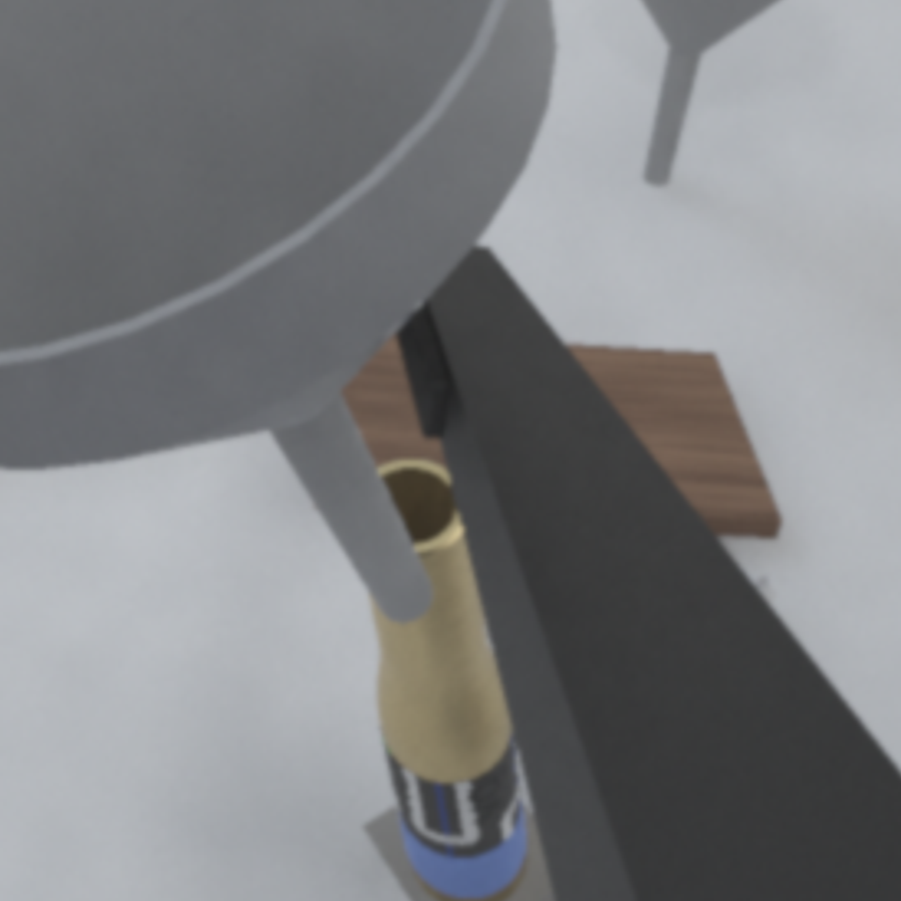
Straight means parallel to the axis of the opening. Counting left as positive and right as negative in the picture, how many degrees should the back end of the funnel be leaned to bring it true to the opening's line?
-10.2°

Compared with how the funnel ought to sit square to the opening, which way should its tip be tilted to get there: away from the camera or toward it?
Toward it

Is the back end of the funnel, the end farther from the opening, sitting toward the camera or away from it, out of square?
Toward the camera

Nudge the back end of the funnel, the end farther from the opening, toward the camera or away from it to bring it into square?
Away from it

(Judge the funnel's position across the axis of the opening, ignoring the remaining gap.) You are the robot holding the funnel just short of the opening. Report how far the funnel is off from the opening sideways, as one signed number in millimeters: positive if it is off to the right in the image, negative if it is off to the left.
-2.1 mm

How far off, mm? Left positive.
2.1 mm

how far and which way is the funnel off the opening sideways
2.1 mm left

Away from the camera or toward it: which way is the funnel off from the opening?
toward
